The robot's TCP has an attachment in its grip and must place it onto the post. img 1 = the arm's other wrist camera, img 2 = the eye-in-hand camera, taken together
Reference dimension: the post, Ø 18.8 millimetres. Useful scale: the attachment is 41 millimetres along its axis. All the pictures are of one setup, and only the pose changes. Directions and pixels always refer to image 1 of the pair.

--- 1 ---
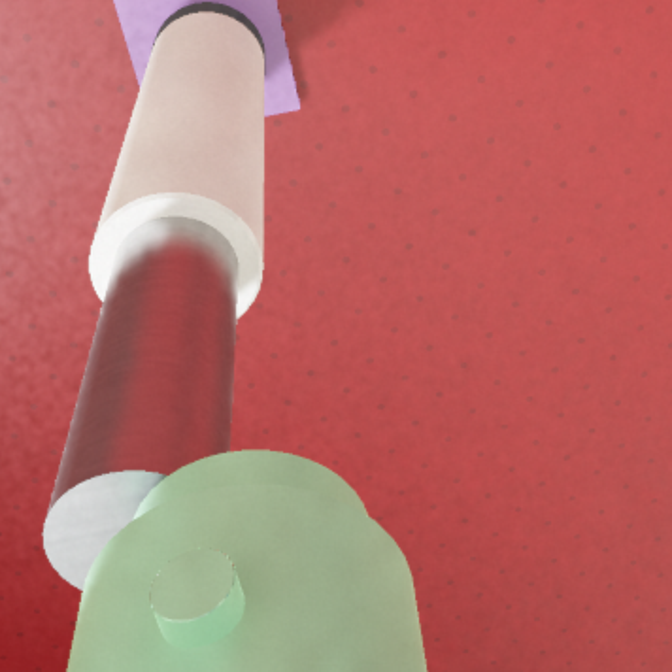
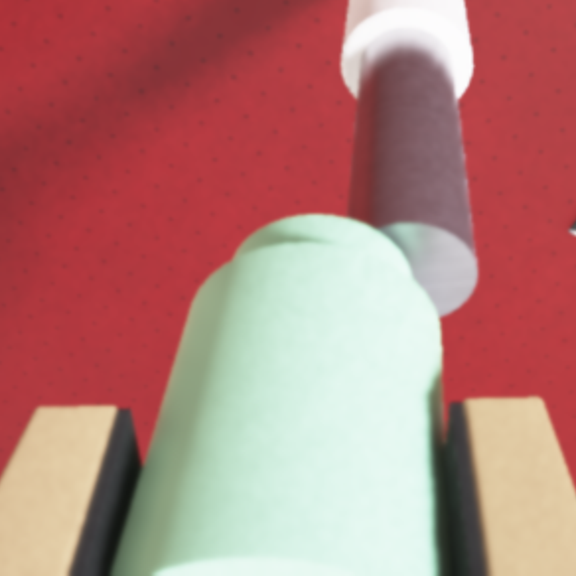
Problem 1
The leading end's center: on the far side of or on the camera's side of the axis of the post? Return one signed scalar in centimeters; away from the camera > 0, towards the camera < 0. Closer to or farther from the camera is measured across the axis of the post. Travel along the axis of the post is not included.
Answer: -0.19
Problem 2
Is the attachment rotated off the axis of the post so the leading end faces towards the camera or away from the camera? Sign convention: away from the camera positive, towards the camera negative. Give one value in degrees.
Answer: 0.0
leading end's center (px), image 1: [251, 540]

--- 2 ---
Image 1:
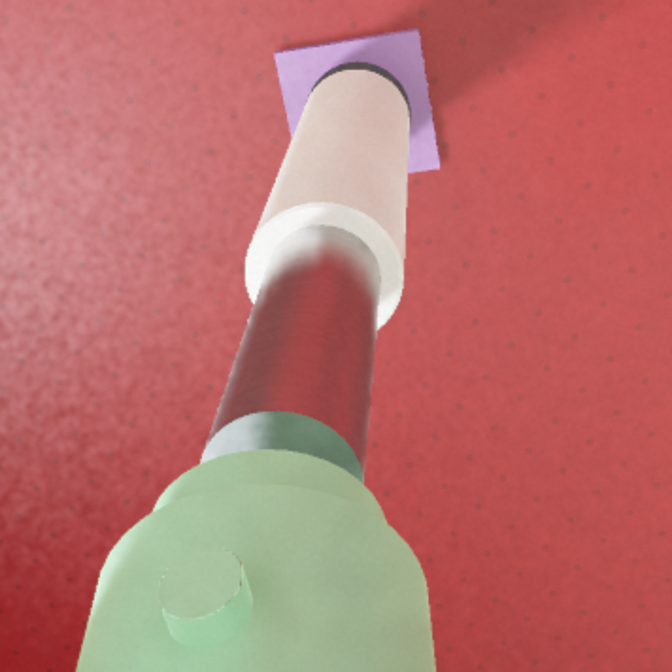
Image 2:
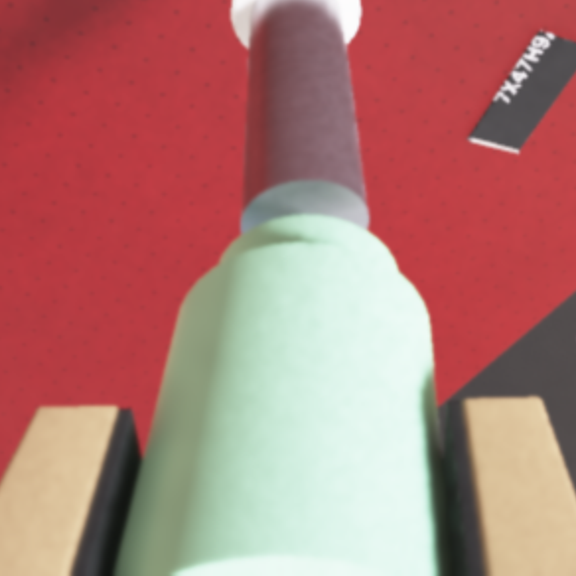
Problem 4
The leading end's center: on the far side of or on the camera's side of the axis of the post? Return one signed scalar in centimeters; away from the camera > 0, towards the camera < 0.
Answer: -0.03
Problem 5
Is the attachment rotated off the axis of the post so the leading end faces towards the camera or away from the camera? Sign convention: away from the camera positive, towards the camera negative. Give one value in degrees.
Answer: -5.9
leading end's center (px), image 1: [268, 538]

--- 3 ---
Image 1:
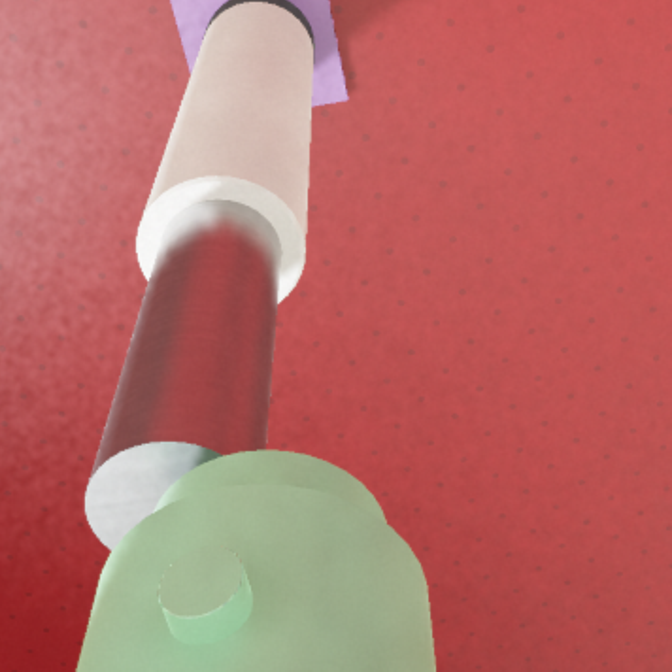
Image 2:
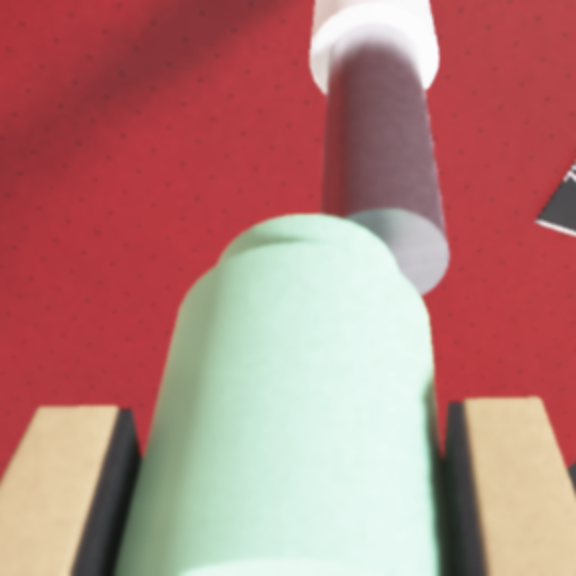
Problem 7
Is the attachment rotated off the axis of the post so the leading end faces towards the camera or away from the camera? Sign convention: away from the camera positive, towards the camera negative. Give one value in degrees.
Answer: 0.5
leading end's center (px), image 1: [269, 540]

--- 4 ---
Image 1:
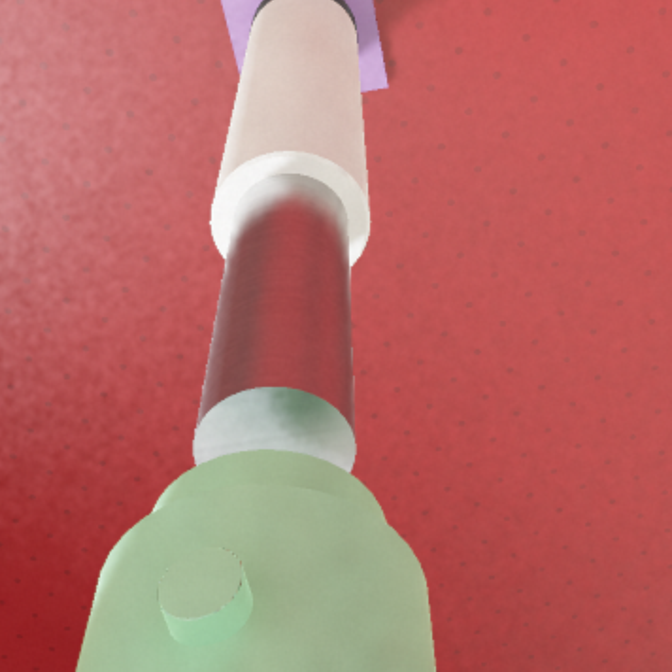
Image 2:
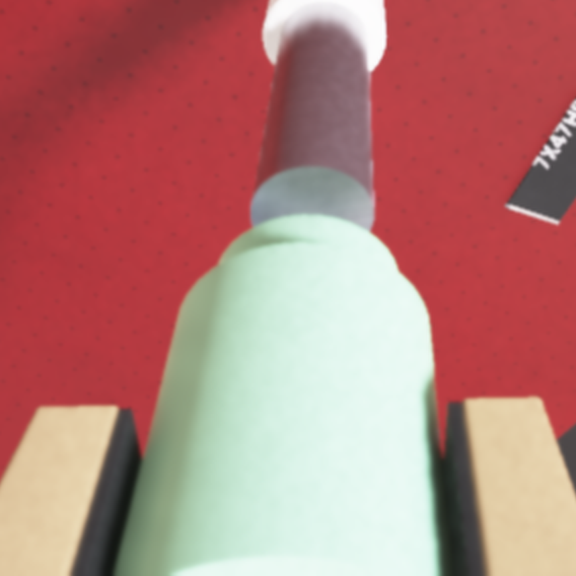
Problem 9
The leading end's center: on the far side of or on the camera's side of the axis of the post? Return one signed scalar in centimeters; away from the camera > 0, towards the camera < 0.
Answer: 0.00
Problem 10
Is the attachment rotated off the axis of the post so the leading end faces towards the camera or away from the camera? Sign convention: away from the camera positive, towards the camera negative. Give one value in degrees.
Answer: 0.0
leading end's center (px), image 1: [268, 538]

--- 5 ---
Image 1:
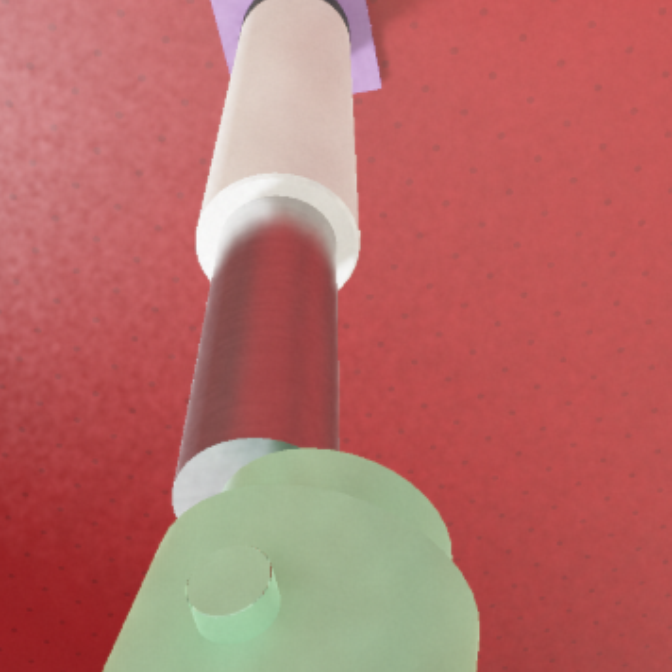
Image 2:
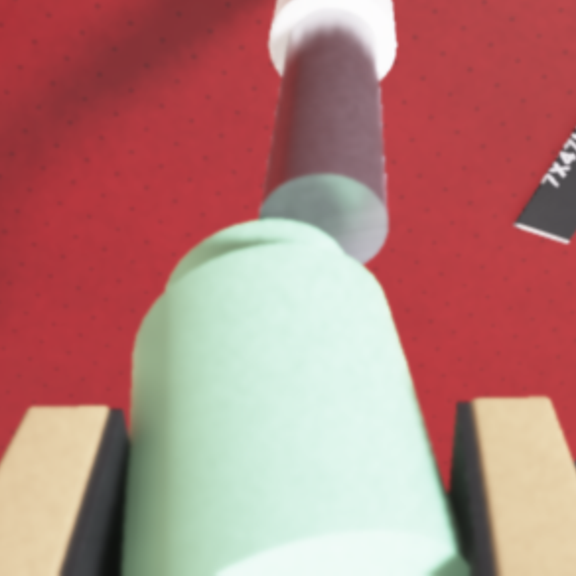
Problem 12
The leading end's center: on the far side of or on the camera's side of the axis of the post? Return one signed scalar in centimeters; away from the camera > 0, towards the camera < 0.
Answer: -0.40
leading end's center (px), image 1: [332, 537]

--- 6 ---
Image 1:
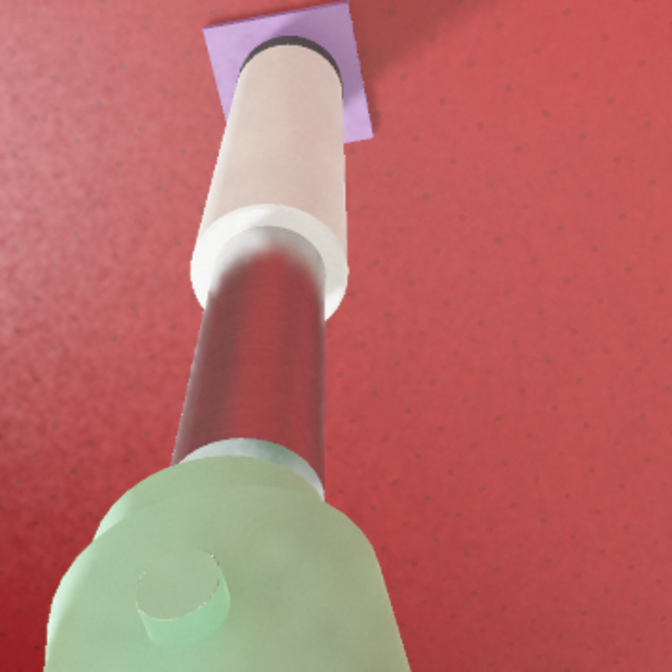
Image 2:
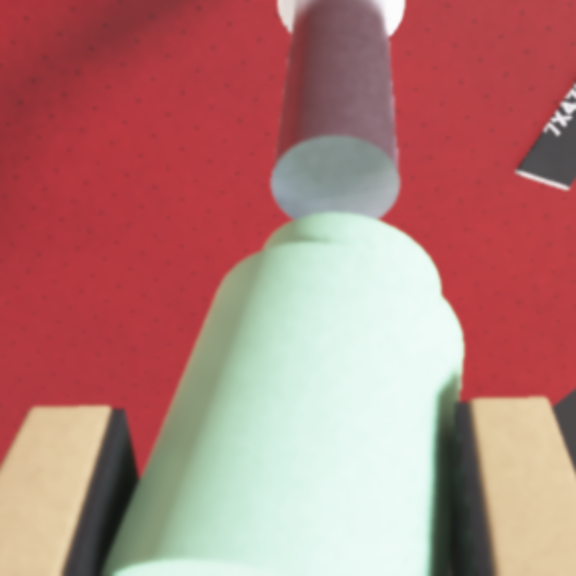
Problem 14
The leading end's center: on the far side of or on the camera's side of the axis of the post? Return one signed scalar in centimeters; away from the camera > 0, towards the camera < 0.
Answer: -0.49
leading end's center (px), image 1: [214, 549]
